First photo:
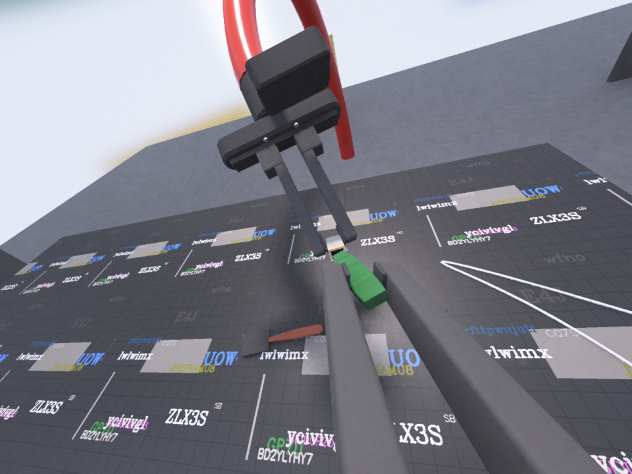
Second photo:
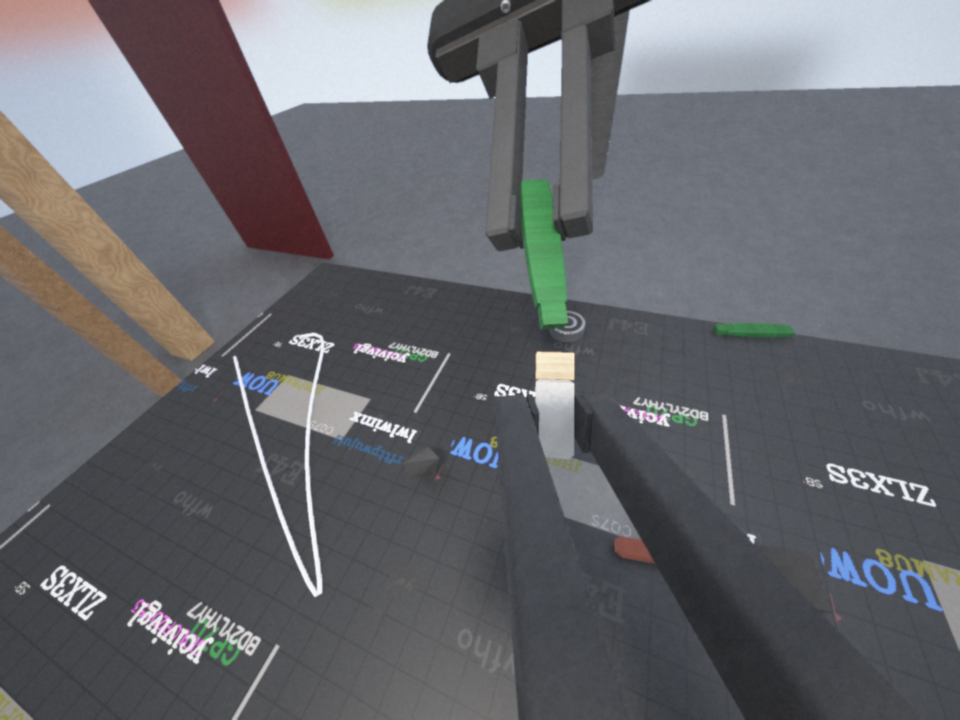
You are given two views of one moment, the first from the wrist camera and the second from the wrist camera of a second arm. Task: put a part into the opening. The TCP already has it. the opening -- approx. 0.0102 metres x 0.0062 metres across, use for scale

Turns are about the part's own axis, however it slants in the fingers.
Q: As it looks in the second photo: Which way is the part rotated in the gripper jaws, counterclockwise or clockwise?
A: Clockwise
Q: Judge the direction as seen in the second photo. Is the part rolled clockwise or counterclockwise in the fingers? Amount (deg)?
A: Clockwise, 26.8°
